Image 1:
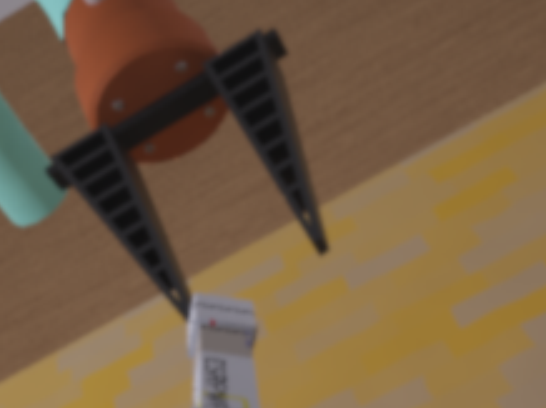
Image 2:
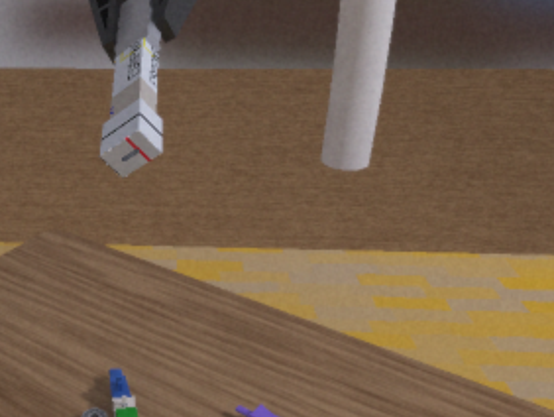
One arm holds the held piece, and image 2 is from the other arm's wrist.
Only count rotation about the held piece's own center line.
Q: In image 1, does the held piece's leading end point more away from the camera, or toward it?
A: Away
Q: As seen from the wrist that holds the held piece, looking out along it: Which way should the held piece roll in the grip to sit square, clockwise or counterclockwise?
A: Counterclockwise
